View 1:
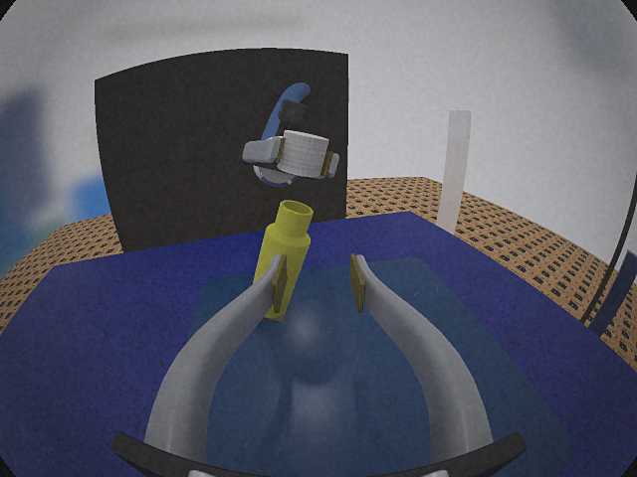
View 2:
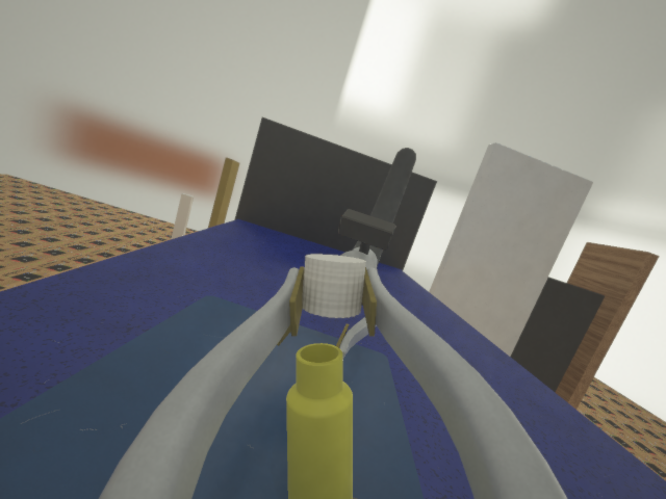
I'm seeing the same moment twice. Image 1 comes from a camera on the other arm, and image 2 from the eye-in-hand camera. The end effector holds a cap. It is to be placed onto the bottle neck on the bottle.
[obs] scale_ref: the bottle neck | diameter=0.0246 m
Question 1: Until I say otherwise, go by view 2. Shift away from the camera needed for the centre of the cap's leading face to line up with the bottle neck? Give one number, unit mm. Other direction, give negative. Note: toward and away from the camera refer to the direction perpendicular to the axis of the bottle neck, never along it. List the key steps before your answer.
View 2: leading end at (331, 307), bottle neck at (319, 353)
View 1: leading end at (298, 170), bottle neck at (297, 207)
Let g be the gap along the axis, d the offset away from view 2's camera, and s the offset to the right in view 2
s ≈ 6.1 mm
In view 2 it looks 21.1 mm out along the axis: 0.9 g + 0.44 d - 0.01 s = 21.1
In view 1 it looks 24.2 mm out along the axis: 0.94 g - 0.32 d - 0.09 s = 24.2
Solving: g = 25.2 mm, d = -3.4 mm
Answer: +3.4

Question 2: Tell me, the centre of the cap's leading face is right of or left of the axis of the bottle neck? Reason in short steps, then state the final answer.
Leading end at (331, 307), bottle neck at (319, 353)
Gap along the axis ≈ 25.2 mm
Pushed straight on, it lands at (331, 356)
Its miss has a component of 11.8 px right
Scale that way ≈ 1.94 px/mm
Offset = 11.8 / 1.94 = 6.1 mm
Answer: right

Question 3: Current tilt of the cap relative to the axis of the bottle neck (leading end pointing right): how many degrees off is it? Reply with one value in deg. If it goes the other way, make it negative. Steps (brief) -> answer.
Leading end at (331, 307)
20 mm back along its center line: (334, 268)
If it were straight, that would be at (331, 268)
The difference has a component of 3.8 px right
At about 2.01 px/mm, that's 3.8 / 2.01 = 1.9 mm
Its rear end leans asin(1.9 / 20) = 5° that way, so its leading end points left
Answer: -5
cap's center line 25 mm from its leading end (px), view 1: (306, 135)
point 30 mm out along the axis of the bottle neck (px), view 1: (310, 167)
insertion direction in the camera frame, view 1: [-0.32, 0.85, 0.42]
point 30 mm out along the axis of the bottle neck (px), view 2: (319, 296)
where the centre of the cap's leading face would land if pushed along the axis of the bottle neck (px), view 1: (288, 203)
